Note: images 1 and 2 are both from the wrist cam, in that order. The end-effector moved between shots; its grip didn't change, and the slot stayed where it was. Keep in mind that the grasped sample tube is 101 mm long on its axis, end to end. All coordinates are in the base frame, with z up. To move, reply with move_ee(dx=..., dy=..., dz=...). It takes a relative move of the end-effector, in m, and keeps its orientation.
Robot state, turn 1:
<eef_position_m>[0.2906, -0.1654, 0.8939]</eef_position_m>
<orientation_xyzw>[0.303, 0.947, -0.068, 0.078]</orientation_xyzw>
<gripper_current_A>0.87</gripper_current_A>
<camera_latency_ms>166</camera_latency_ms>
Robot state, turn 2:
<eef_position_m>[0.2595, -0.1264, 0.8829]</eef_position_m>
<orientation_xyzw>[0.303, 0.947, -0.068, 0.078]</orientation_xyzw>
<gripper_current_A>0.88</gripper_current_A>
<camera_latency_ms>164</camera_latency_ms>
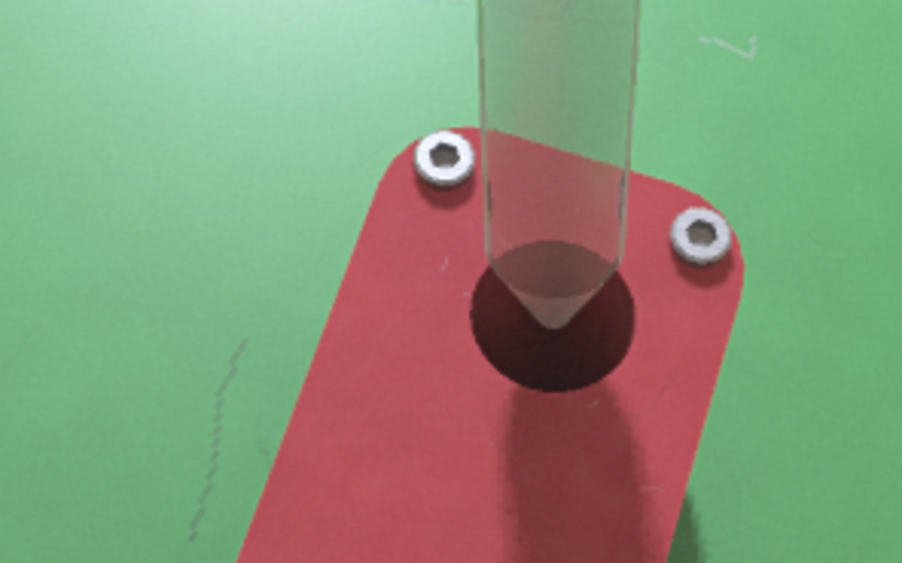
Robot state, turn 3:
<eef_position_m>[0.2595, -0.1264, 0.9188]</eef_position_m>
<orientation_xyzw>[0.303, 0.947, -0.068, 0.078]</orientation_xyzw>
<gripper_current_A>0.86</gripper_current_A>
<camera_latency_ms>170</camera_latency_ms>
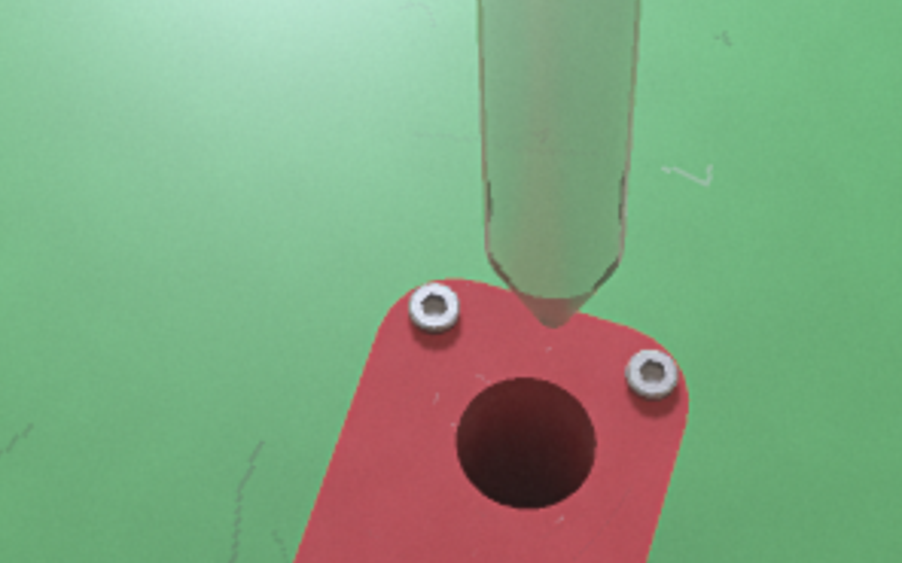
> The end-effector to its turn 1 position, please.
move_ee(dx=0.0311, dy=-0.0390, dz=-0.0249)
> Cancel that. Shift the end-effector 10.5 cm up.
move_ee(dx=0.0000, dy=0.0000, dz=0.1050)
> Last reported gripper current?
0.86 A
